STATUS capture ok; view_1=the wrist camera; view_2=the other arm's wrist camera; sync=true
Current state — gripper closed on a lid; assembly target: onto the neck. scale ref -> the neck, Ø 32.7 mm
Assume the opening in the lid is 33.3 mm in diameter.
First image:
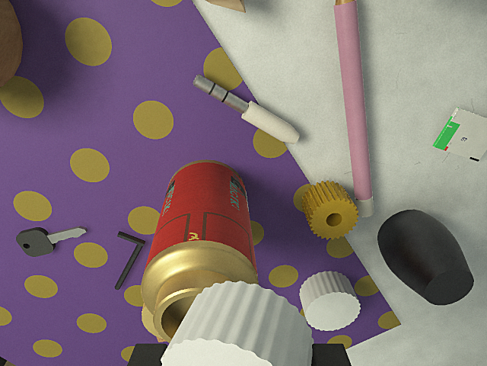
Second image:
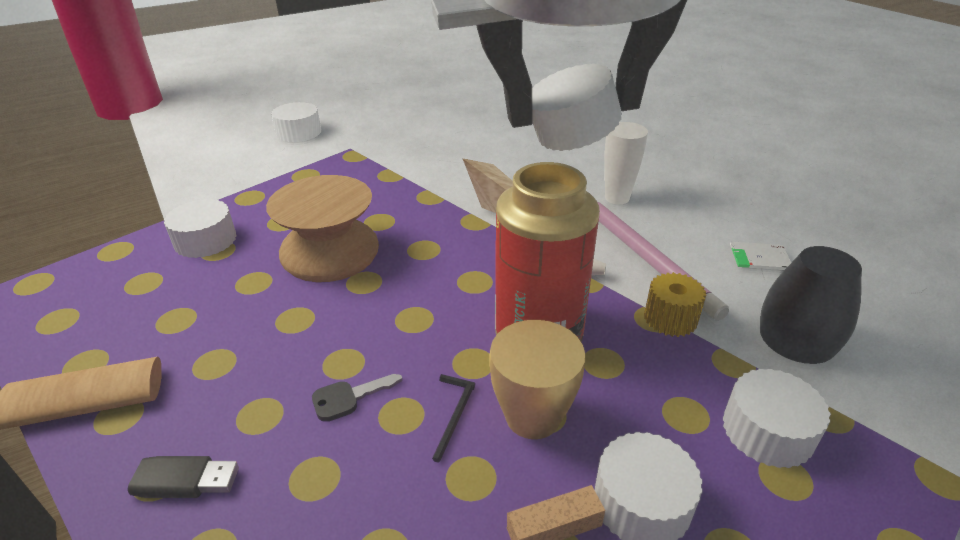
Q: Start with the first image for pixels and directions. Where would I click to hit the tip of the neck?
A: x=198, y=322

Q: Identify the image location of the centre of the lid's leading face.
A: x=249, y=330

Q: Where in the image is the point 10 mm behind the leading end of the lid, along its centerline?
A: x=239, y=360

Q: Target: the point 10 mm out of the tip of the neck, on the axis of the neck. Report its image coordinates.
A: x=196, y=347

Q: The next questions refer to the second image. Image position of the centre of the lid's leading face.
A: x=579, y=126

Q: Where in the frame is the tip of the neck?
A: x=549, y=178

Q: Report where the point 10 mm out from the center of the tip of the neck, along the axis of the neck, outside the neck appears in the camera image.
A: x=551, y=157

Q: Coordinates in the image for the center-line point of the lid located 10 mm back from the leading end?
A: x=573, y=106

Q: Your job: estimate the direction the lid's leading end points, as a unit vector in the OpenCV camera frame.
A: [0.35, 0.71, 0.60]

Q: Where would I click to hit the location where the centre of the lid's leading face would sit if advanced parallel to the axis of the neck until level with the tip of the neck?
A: x=576, y=159

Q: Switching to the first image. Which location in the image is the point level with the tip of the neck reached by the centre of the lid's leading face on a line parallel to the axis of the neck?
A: x=245, y=289

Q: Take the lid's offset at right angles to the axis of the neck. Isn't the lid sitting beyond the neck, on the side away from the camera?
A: No

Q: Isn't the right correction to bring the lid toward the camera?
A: No

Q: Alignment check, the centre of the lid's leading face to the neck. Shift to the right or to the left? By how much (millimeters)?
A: left, 16.7 mm

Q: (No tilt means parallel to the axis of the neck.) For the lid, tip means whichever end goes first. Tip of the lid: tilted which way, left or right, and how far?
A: 20° to the right

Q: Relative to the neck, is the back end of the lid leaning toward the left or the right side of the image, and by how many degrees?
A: Toward the left side, 20 degrees

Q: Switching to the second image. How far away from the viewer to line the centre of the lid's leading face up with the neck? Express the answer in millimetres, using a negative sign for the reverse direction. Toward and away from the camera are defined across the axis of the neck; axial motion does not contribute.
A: -20.0

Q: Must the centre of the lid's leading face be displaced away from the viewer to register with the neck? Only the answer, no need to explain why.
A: no
